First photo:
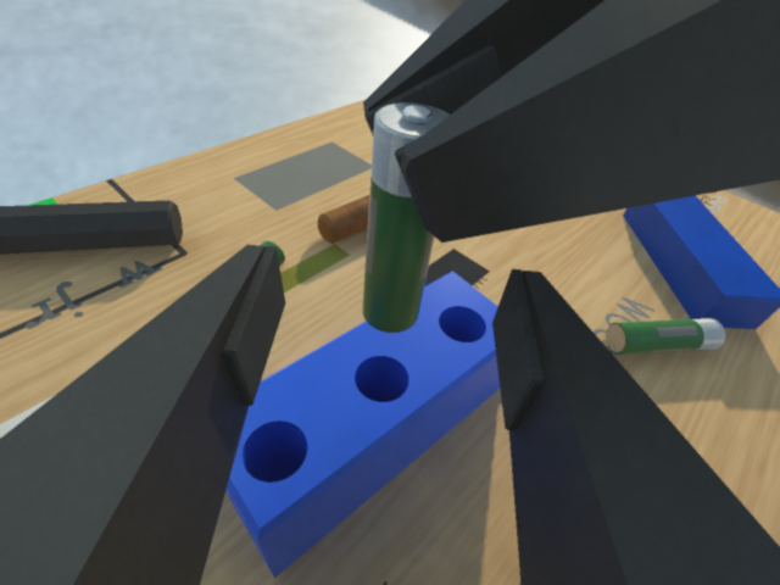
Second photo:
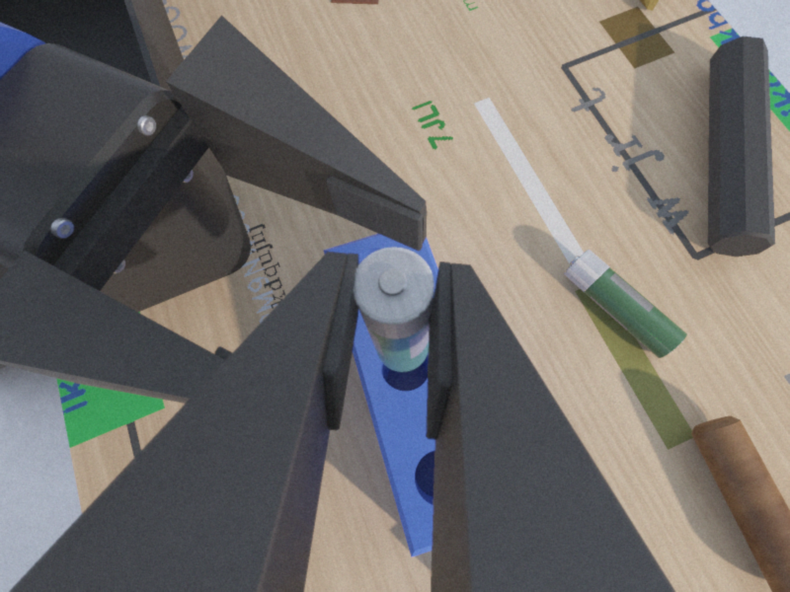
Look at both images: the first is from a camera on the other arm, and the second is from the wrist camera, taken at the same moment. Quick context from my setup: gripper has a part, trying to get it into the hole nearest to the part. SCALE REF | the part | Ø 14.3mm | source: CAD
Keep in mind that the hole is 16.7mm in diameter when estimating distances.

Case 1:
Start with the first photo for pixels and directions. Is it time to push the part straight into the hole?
Yes. It's lined up and straight, so guide it straight in.
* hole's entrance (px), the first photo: (382, 377)
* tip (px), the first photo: (390, 312)
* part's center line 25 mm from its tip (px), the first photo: (400, 234)
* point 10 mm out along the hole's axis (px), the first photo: (384, 358)
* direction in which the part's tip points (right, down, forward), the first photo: [-0.09, 0.70, 0.71]
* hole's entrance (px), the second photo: (405, 366)
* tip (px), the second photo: (402, 345)
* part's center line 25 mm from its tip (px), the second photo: (398, 321)
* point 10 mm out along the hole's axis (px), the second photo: (404, 360)
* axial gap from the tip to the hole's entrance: 30.3 mm
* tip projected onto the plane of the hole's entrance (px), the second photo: (405, 365)
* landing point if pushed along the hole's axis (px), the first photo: (381, 378)
